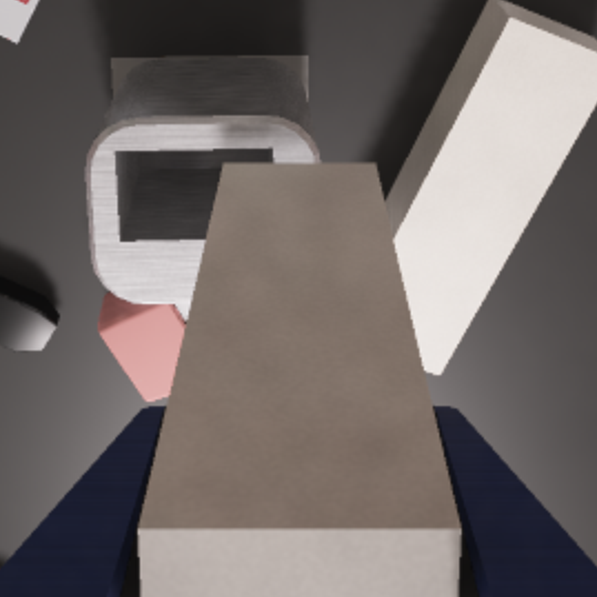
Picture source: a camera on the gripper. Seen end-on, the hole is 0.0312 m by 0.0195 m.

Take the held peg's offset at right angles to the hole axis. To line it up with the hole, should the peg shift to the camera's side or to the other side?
the other side
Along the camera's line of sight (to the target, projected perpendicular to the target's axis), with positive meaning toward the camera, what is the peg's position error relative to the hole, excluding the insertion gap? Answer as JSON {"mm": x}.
{"mm": 1.1}
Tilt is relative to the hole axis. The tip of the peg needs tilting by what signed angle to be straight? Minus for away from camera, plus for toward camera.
+1.5°
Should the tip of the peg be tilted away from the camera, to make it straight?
No
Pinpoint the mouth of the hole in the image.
[195, 195]
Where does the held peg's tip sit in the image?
[299, 205]
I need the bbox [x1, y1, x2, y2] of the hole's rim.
[114, 148, 274, 241]
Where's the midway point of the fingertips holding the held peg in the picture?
[299, 419]
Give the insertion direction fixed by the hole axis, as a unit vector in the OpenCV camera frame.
[-0.06, -0.26, 0.96]
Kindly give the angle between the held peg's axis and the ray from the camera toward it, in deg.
22.7°
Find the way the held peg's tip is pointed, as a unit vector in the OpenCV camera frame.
[0.00, -0.24, 0.97]
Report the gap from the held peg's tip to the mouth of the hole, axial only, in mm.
8.1 mm
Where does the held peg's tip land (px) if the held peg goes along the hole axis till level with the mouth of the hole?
[297, 188]
